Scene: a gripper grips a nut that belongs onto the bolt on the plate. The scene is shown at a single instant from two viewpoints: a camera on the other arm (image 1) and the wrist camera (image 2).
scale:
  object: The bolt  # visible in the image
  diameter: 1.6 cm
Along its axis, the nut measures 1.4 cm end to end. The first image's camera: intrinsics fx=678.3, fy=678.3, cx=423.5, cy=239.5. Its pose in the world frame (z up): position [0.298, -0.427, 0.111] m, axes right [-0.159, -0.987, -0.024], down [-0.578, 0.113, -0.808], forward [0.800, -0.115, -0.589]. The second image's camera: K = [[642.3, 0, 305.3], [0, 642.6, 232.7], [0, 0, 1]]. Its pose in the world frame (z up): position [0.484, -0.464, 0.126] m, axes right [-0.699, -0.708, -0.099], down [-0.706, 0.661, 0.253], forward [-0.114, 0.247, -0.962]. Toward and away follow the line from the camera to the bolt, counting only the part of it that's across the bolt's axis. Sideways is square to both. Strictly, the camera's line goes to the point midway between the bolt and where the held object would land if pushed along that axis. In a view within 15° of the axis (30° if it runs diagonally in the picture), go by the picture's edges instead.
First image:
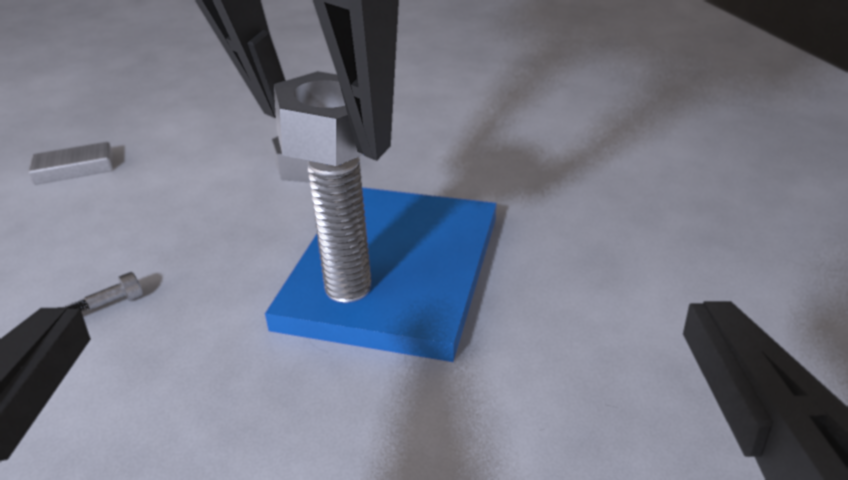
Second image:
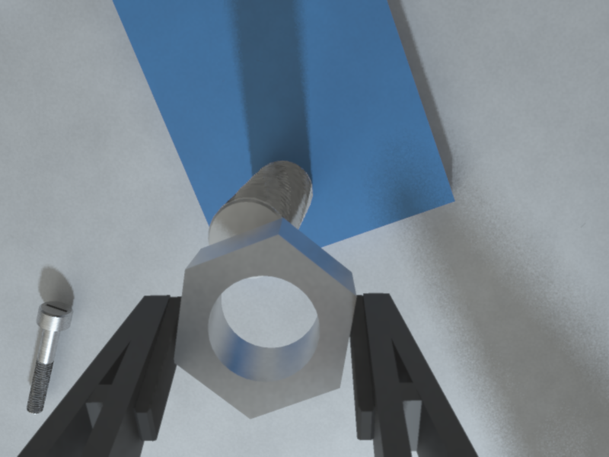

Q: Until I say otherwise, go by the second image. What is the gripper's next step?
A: Swing the nut's rear end 2.8 degrees left and 4.6 degrees to the far side, pivoting on its leading end. Move the nut 8.8 mm left and 3.8 mm to the near side. Then push it straight on.
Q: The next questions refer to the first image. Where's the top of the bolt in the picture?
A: [333, 159]
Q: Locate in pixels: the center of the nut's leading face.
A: [326, 139]
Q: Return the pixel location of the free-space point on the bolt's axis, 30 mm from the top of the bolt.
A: [322, 61]
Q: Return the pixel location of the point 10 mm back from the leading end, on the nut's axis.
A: [326, 106]
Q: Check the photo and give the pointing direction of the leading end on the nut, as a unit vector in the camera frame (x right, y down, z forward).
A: [-0.07, 0.80, 0.59]
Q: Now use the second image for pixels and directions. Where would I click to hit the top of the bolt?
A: [247, 240]
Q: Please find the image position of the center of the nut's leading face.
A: [270, 301]
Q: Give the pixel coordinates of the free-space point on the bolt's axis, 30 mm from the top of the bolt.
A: [208, 296]
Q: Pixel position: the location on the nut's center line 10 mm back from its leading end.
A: [265, 321]
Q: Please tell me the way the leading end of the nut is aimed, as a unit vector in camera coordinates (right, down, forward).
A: [0.02, -0.21, 0.98]
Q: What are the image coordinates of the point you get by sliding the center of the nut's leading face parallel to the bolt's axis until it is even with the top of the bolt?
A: [279, 279]
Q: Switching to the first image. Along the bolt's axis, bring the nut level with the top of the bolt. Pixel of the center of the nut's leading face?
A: [331, 175]
